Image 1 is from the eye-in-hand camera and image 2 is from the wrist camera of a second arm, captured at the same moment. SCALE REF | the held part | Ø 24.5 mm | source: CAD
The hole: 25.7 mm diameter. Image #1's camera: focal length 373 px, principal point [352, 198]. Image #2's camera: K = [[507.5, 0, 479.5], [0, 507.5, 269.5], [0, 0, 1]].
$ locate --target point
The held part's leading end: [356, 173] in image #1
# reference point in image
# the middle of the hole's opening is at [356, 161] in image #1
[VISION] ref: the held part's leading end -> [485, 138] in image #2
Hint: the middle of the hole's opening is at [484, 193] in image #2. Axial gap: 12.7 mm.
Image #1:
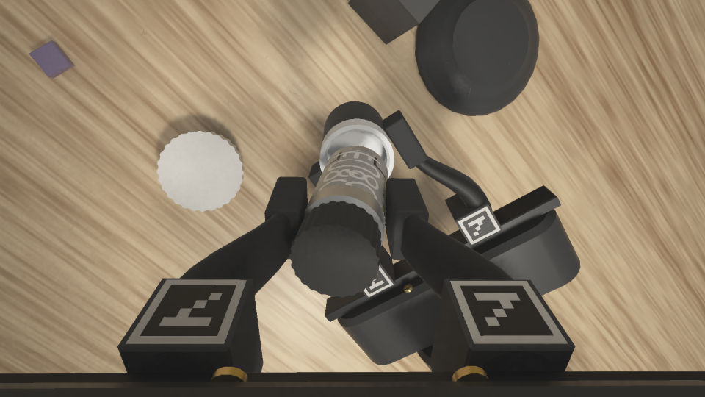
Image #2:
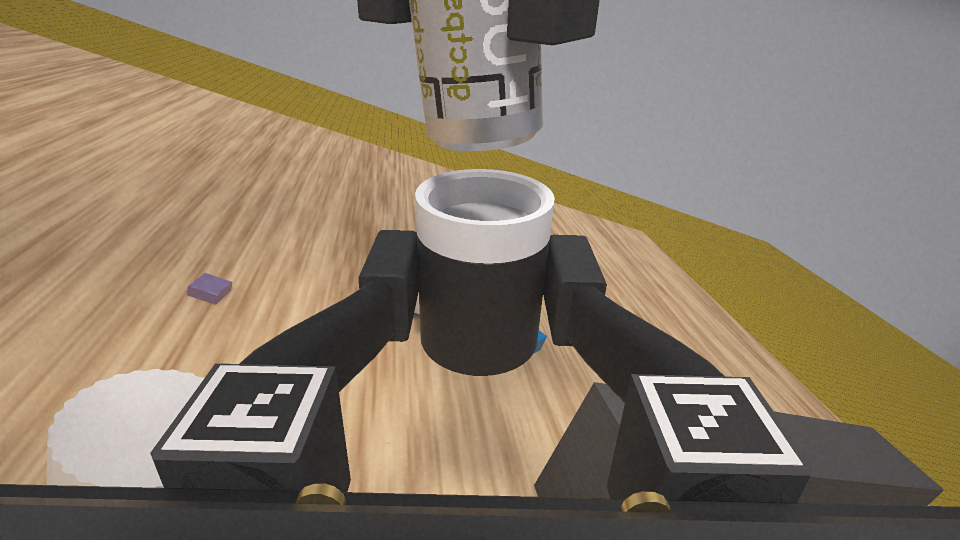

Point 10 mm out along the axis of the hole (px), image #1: [357, 170]
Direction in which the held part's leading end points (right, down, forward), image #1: [0.11, -0.47, 0.88]
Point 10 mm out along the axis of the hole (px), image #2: [486, 150]
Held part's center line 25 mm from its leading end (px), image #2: [475, 6]
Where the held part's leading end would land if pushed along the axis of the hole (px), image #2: [483, 193]
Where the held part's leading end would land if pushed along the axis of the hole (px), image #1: [355, 161]

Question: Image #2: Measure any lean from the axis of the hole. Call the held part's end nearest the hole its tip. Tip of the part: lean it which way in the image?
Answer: Left

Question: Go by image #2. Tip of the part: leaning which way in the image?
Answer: Right

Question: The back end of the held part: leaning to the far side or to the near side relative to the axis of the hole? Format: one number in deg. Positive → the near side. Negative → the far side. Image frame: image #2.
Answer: -4

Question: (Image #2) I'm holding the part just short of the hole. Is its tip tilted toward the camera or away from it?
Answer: Toward the camera.
